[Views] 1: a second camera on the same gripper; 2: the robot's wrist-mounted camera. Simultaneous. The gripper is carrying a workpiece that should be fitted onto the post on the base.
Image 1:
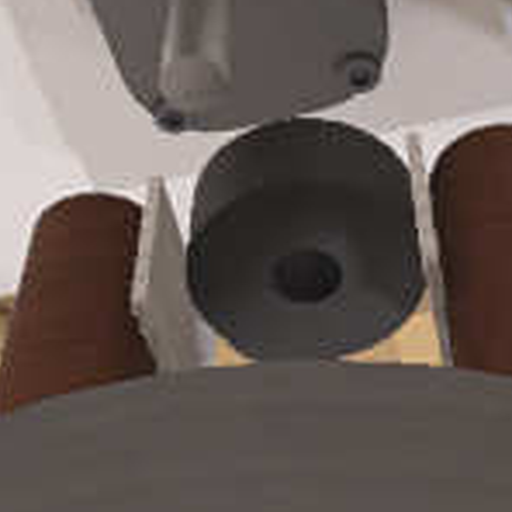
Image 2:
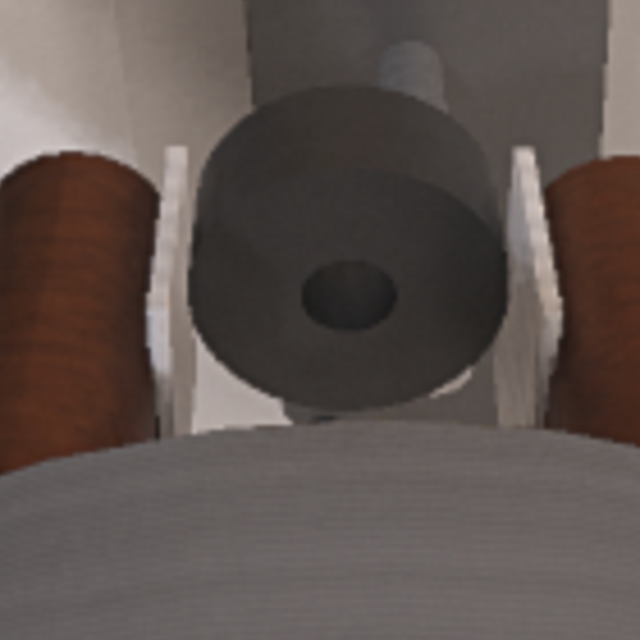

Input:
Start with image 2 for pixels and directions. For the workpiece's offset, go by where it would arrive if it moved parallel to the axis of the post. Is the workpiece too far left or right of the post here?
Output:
left

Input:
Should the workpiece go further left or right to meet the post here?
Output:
right

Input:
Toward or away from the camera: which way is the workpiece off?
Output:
Toward the camera

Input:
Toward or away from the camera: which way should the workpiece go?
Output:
Away from the camera
